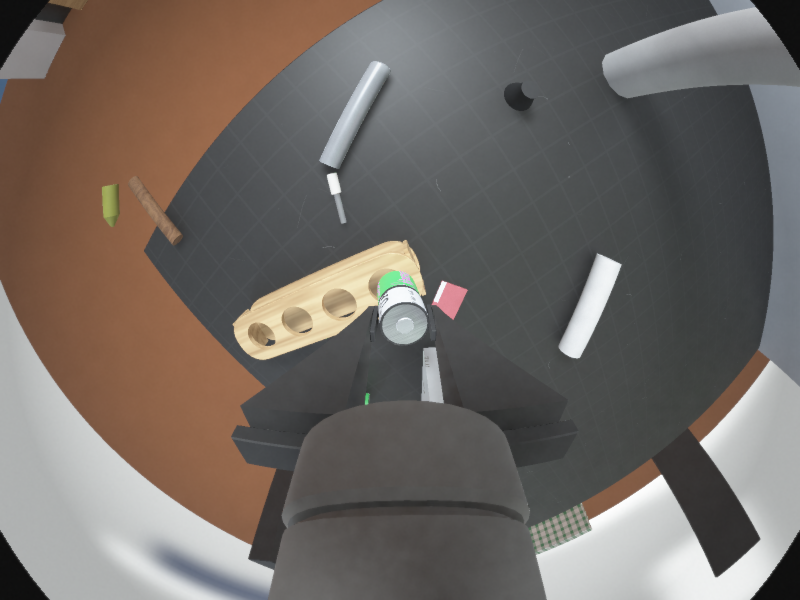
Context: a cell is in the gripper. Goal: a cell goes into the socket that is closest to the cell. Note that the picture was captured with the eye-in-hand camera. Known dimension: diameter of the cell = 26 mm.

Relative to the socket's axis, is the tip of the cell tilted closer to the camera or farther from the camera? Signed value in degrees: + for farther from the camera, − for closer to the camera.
1
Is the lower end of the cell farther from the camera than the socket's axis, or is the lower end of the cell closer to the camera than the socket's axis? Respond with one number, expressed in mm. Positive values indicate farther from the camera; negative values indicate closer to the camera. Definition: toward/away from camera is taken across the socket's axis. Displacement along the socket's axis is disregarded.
-2.4
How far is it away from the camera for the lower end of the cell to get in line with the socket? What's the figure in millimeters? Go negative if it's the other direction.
2.4
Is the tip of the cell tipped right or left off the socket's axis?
Left
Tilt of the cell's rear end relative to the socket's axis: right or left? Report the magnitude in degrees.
6° right
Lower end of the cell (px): (396, 288)
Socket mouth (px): (386, 286)
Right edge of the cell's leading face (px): (415, 289)
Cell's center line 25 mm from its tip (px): (400, 304)
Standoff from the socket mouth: 9.4 mm
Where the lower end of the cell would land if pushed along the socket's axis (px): (396, 283)
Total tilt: 6°
